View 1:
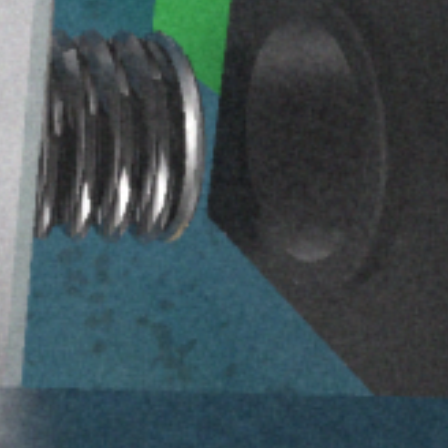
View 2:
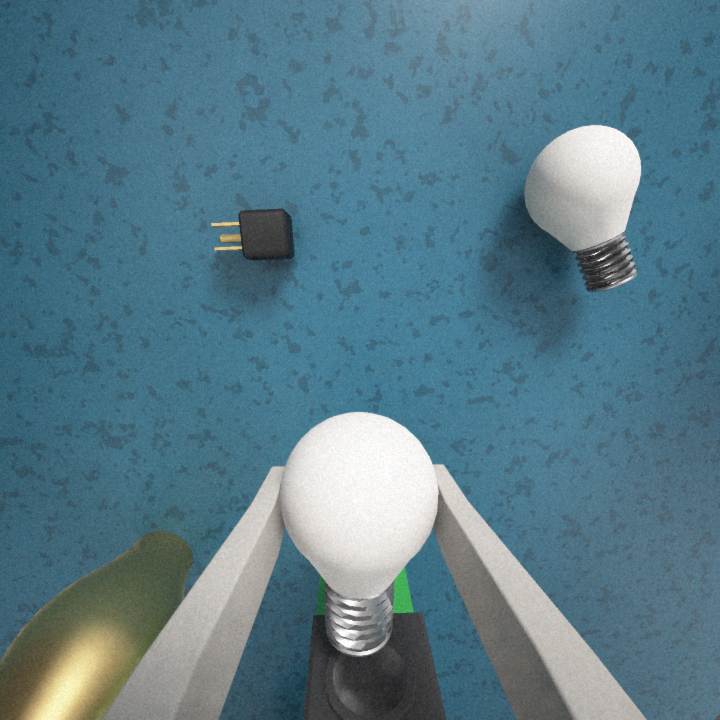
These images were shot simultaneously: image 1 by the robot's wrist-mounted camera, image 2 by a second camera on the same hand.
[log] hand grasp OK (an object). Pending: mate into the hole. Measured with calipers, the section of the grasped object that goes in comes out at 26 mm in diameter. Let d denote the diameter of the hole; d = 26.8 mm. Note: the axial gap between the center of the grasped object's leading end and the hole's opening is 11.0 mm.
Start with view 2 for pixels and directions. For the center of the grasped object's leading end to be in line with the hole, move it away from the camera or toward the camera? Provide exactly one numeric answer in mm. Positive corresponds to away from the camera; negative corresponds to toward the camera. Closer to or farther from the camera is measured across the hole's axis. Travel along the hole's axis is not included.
-9.5
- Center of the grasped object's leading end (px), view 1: (166, 136)
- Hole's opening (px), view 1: (298, 137)
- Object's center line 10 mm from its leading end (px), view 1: (84, 134)
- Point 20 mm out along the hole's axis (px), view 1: (120, 132)
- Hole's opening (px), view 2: (370, 674)
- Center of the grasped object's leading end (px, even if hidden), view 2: (359, 625)
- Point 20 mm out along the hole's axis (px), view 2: (370, 630)
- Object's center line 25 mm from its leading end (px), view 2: (359, 570)
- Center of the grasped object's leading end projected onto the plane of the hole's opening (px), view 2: (359, 648)
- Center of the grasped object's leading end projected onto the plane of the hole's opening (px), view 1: (256, 138)
